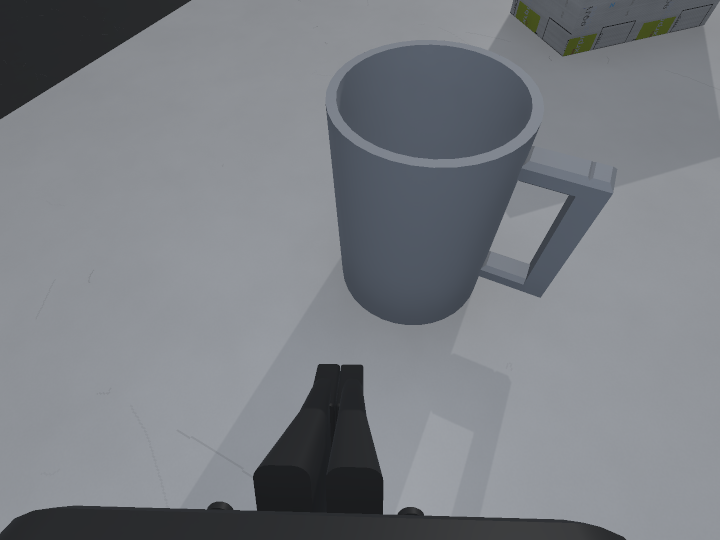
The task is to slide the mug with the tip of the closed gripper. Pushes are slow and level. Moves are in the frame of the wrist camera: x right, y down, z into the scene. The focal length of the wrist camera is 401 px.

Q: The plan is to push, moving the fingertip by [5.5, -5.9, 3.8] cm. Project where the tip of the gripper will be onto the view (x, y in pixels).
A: [477, 220]

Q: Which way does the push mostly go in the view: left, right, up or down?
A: up

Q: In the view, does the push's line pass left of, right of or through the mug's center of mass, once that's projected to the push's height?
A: Right of it

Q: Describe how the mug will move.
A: It slides, and turns counterclockwise by about 30° (seen from above).
